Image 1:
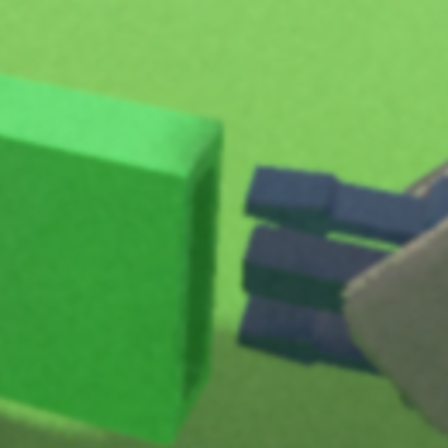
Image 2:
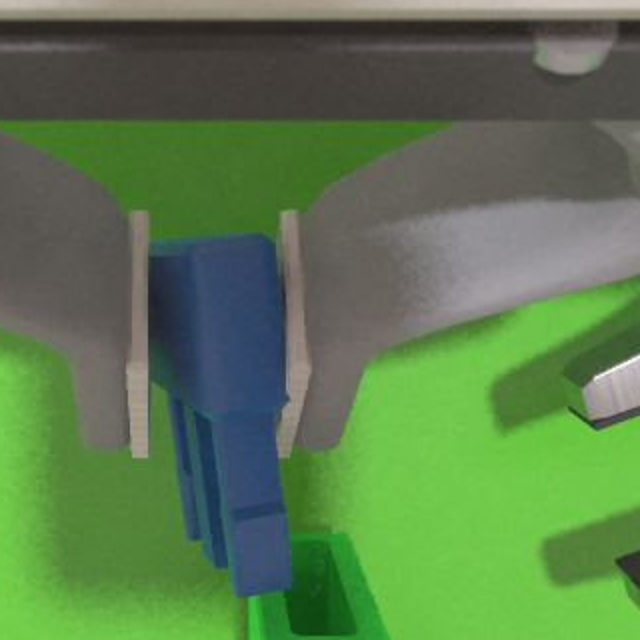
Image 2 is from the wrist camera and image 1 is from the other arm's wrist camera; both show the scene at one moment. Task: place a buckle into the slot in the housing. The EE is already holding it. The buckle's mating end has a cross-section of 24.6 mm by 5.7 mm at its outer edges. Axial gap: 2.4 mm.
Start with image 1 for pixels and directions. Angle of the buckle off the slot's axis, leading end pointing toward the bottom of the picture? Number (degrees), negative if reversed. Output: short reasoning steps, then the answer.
Leading end at x=245, y=257
10 mm back along its center line: x=338, y=276
If it were straight, that would be at x=337, y=278
The difference has a component of 2.8 px toward the top of the picture
At about 9.82 px/mm, that's 2.8 / 9.82 = 0.3 mm
Its rear end leans asin(0.3 / 10) = 2° that way, so its leading end points toward the bottom of the picture
Answer: 2
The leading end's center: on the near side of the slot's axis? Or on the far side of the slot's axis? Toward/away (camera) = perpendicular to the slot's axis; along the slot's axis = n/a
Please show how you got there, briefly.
Image 1: leading end at x=245, y=257, slot at x=198, y=283
Image 2: leading end at x=235, y=559, slot at x=311, y=582
Let g be the gap along the axis, d the offset away from image 1's camera, and s the offset downward in image 1
s ≈ -3.8 mm
In image 1 it looks 4.2 mm out along the axis: 0.96 g + 0.26 d = 4.2
In image 2 it looks -8.2 mm across the axis (right is positive): -0.89 d + 0.46 s = -8.2
Solving: g = 2.4 mm, d = 7.2 mm
Answer: far side
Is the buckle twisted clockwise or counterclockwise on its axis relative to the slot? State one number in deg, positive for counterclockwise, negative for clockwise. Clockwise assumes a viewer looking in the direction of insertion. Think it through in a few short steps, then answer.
Across its leading end, its midline runs from x=239, y=276 to x=251, y=237
Matched to the slot, that would run from x=240, y=271 to x=251, y=243
So it's rolled about 15° counterclockwise
Answer: 15
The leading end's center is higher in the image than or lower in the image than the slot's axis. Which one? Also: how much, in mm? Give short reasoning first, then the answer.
Leading end at x=245, y=257, slot at x=198, y=283
Gap along the axis ≈ 2.4 mm
Pushed straight in, it lands at x=224, y=251
Its miss has a component of 37.1 px toward the top of the picture
Scale that way ≈ 9.86 px/mm
Offset = 37.1 / 9.86 = 3.8 mm
Answer: higher, 3.8 mm
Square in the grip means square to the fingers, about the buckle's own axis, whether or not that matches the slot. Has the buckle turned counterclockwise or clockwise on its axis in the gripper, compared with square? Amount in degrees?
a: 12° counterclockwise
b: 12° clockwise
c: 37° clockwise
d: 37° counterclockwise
a
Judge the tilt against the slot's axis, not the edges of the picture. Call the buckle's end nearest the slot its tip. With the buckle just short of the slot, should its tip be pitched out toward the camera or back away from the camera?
Back away from the camera
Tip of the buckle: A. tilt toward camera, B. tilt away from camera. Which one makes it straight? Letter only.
B
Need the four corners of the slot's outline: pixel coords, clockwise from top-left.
x=215, y=159, x=203, y=371, x=182, y=406, x=193, y=188
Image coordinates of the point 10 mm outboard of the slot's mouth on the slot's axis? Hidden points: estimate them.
x=293, y=307
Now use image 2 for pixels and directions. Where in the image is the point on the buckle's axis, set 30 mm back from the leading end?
x=198, y=279
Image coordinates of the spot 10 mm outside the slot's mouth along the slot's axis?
x=313, y=493
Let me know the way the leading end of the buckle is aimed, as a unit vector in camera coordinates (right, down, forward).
[0.14, 0.97, 0.22]
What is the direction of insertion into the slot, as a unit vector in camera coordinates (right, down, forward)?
[0.03, 0.96, 0.26]
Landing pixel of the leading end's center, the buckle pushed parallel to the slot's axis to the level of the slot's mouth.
x=235, y=580
